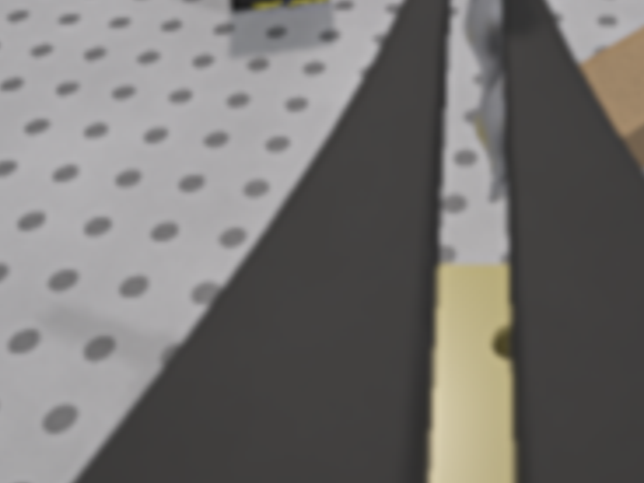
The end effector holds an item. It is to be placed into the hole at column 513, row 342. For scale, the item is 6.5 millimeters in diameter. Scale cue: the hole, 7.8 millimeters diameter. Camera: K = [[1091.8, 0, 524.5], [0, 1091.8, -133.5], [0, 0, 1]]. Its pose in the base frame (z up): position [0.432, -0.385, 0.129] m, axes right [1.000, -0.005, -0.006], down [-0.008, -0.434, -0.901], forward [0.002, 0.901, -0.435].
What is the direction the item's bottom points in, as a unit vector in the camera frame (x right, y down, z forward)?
[0.07, 0.93, 0.37]
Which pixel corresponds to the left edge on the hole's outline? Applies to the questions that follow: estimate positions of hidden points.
x=490, y=342
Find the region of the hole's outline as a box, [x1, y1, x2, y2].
[490, 323, 535, 361]
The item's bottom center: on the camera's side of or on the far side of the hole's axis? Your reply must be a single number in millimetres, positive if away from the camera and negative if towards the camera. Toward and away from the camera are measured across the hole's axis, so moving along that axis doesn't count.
-7.0
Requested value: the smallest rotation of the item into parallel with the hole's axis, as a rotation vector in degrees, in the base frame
[4, 4, 0]
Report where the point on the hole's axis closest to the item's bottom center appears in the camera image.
x=510, y=157
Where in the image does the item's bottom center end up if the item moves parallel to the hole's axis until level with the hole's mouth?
x=505, y=377
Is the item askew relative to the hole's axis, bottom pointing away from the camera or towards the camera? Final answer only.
Towards
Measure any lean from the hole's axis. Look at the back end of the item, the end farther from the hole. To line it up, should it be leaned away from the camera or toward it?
Toward it
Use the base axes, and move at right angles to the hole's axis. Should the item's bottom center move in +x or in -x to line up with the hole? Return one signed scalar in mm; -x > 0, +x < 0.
-1.2
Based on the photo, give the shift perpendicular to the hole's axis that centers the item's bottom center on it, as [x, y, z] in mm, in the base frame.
[1.2, 7.0, 0.0]
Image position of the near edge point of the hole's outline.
x=513, y=361
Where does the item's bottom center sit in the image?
x=502, y=189
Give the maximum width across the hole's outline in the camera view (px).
45 px
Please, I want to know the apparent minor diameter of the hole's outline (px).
37 px
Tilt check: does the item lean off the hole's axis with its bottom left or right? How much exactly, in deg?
Right, 3.7 deg
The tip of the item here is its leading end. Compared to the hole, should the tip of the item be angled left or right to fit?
Left.
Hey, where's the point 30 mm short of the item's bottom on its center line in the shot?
x=484, y=12
